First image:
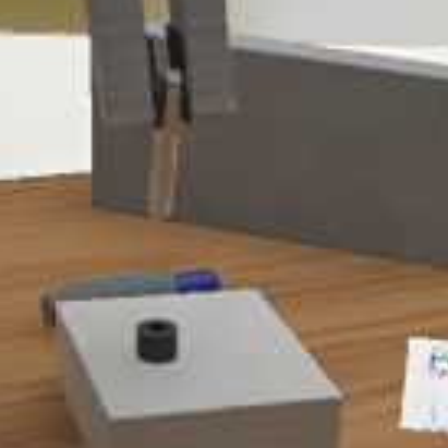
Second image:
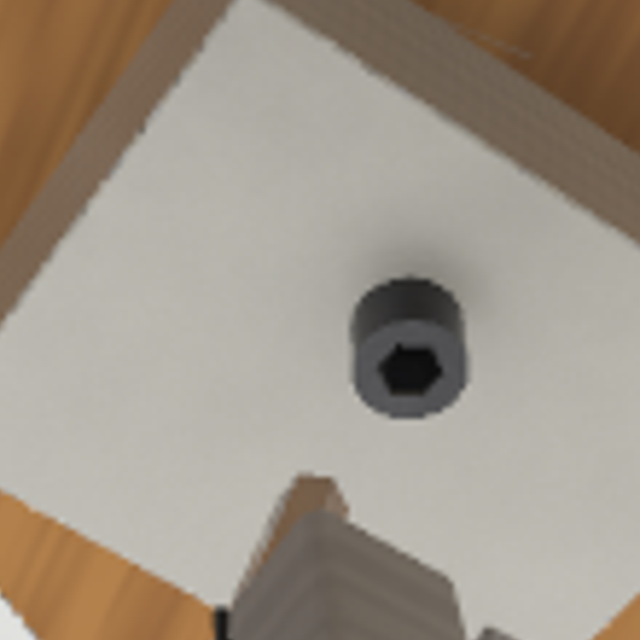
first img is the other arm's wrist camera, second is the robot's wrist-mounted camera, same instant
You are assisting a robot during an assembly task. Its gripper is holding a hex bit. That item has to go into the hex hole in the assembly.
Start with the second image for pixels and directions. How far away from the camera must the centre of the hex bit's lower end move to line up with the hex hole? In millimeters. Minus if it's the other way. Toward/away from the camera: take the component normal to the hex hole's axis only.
9.5
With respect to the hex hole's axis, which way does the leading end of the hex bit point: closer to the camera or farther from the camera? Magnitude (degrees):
Unclear from this view: somewhere between 7° closer and 32° farther. I'd look again from closer, or from another side.
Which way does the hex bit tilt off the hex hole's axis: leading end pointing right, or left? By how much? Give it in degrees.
Hard to tell from this view: probably between 19° left and 20° right. I'd look again from closer, or from another side.
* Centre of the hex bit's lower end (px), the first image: [159, 213]
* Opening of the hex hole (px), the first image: [157, 327]
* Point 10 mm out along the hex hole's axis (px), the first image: [158, 284]
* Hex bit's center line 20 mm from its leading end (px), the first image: [167, 124]
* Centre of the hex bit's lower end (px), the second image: [314, 501]
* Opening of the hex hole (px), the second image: [410, 371]
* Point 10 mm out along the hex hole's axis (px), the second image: [416, 442]
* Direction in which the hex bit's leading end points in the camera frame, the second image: [0.27, -0.50, 0.82]
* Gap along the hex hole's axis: 30.2 mm
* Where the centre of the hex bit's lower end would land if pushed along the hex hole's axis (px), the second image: [312, 271]
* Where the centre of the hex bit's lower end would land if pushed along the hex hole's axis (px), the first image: [157, 350]
